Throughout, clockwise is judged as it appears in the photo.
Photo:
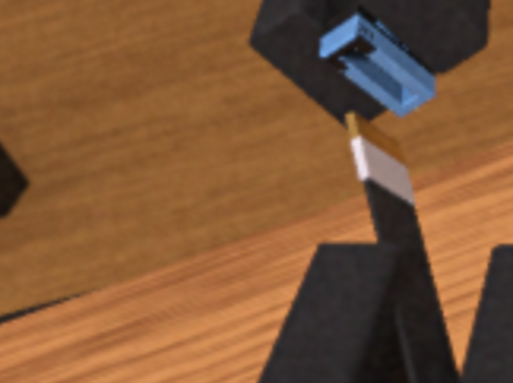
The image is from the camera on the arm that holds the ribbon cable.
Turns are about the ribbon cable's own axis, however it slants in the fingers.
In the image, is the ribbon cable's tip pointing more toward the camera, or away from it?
Away
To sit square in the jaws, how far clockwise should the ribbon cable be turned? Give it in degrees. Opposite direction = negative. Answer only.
22
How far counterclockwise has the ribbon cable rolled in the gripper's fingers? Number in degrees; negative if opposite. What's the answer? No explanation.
22
